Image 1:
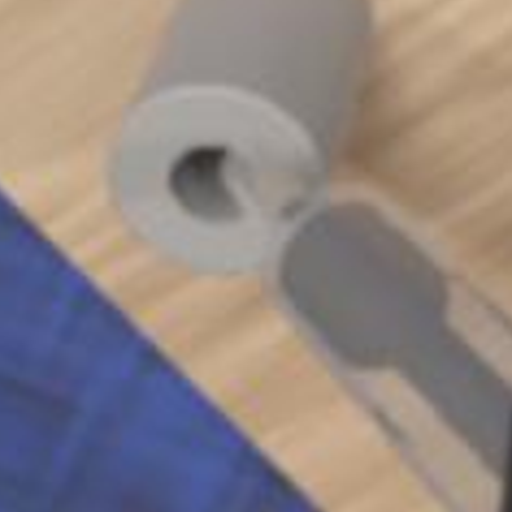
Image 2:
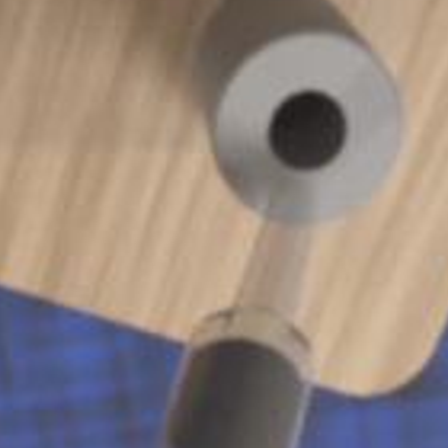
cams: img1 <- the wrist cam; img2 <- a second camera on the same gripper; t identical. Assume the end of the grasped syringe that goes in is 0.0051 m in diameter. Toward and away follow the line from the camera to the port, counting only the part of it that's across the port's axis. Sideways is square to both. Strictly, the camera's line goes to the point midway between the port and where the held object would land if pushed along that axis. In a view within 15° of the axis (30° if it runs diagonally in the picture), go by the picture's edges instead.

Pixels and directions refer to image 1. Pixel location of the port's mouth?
[214, 184]
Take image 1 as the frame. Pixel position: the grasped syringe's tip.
[250, 168]
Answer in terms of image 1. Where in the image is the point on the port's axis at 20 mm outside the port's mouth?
[156, 338]
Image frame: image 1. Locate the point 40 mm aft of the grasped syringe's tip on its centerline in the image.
[449, 374]
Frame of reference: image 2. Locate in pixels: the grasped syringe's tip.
[297, 196]
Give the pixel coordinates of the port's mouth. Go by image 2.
[307, 131]
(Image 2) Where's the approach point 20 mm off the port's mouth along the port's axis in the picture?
[339, 192]
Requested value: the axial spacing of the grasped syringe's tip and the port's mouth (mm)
3.0 mm
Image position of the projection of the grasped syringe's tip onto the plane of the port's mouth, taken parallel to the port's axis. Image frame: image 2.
[293, 187]
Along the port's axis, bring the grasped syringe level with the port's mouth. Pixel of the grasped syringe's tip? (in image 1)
[257, 147]
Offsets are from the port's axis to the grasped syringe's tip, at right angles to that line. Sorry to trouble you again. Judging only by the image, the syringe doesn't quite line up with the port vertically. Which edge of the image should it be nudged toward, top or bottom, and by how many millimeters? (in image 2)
Top, 4.5 mm
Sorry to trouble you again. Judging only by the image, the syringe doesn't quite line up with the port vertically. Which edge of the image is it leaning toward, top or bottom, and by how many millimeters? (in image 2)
Bottom, 4.5 mm
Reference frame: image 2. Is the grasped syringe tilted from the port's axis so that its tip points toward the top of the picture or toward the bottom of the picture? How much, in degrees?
up, 24 degrees
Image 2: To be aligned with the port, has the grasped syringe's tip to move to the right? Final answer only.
yes
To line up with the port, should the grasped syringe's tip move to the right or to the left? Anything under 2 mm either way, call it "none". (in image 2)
none
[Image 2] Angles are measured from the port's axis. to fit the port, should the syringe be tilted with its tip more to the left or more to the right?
left
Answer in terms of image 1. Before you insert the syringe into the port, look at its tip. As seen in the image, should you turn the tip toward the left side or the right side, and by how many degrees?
The right side, 20 degrees
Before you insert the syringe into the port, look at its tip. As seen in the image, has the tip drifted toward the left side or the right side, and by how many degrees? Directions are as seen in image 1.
The left side, 20 degrees
